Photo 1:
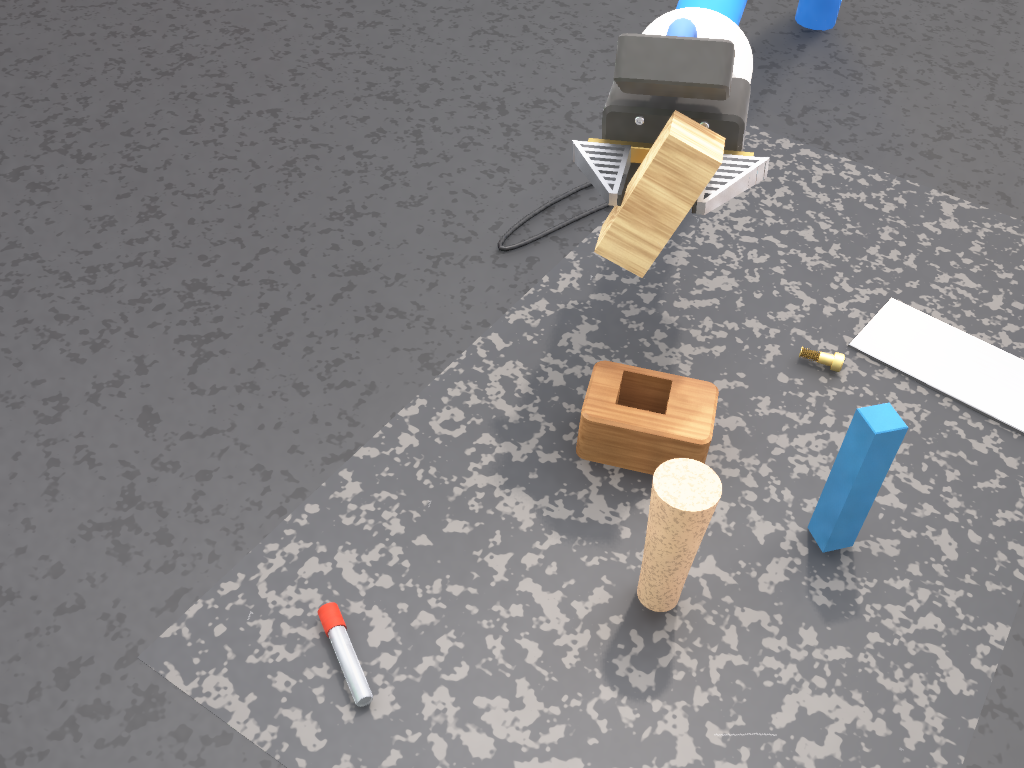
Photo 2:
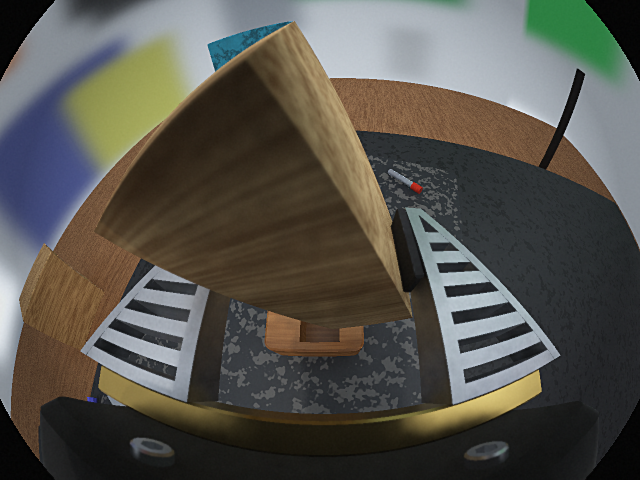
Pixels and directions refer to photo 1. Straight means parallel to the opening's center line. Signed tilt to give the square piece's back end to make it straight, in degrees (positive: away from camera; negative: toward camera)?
-5.0°
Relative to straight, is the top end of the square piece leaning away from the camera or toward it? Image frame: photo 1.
It leans 5.0 degrees away from the camera.
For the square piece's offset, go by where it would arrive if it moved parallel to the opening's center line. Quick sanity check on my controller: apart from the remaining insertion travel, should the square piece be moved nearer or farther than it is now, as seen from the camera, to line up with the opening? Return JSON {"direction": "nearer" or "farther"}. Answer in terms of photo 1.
{"direction": "nearer"}
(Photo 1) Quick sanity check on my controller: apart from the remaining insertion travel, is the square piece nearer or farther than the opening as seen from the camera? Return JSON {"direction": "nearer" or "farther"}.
{"direction": "farther"}
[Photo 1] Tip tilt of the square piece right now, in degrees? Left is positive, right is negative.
+21.2°
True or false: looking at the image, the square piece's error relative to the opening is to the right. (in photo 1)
False
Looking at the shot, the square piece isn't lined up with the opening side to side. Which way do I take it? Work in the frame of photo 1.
Right
